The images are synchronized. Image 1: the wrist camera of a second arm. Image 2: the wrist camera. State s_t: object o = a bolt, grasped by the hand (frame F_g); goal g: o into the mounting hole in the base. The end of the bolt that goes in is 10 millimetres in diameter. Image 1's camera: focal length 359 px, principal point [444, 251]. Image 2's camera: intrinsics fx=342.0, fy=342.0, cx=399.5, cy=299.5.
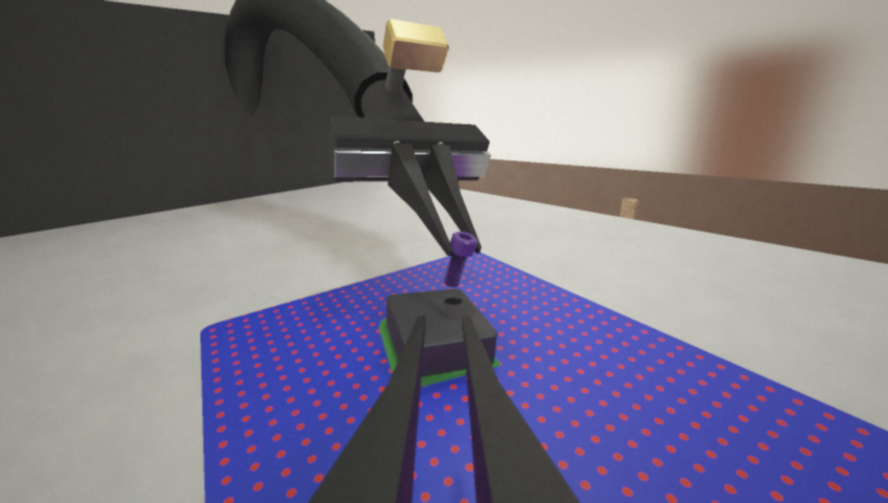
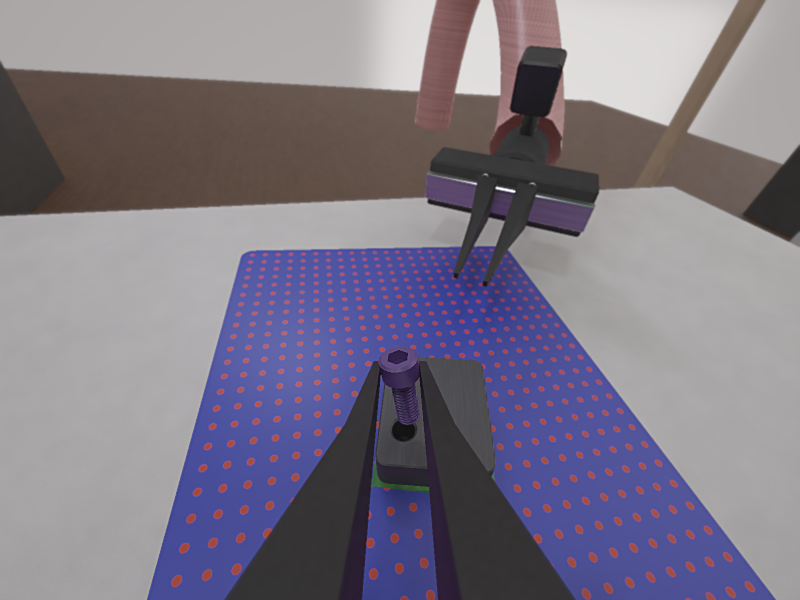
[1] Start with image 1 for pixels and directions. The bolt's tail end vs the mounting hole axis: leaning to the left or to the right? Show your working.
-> Leading end at [450, 283]
30 mm back along its center line: [464, 241]
If it were straight, that would be at [453, 237]
The difference has a component of 10.6 px to the right
At about 1.7 px/mm, that's 10.6 / 1.7 = 6.2 mm
Its tail end leans asin(6.2 / 30) = 12° that way, so its leading end points to the left
Final answer: right
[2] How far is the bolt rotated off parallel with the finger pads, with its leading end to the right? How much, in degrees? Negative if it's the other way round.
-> -8
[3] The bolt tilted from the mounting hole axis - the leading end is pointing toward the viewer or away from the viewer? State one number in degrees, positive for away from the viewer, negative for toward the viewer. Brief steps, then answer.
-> If it were straight, the bolt would be seen about 66° from end-on
It's seen about 60° from end-on
Its tail end leans 66 - 60 = 6° toward the viewer, so its leading end points away from the viewer
Final answer: 6
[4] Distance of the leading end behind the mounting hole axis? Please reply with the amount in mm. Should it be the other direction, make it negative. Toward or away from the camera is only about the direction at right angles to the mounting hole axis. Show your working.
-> Image 1: leading end at [450, 283], mounting hole at [453, 300]
Image 2: leading end at [408, 416], mounting hole at [403, 429]
Let g be the gap along the axis, d the offset away from image 1's camera, and s the offset to the right in image 1
s ≈ -2.1 mm
In image 1 it looks 10.1 mm out along the axis: 0.89 g + 0.45 d = 10.1
In image 2 it looks 5.2 mm out along the axis: 0.49 g - 0.8 d + 0.36 s = 5.2
Solving: g = 11.5 mm, d = -0.4 mm
Final answer: -0.4
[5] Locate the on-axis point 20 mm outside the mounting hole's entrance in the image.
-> [454, 270]
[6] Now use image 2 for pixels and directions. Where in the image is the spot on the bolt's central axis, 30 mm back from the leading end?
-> [398, 362]
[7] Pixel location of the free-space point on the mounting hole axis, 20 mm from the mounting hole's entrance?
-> [403, 404]
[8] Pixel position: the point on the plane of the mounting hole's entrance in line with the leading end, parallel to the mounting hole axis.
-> [408, 430]
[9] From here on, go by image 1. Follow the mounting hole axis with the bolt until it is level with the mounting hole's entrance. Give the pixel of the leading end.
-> [449, 300]
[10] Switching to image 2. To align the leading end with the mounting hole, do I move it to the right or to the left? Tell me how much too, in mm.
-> left, 2.1 mm
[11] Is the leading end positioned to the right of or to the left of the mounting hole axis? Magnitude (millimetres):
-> right, 2.1 mm
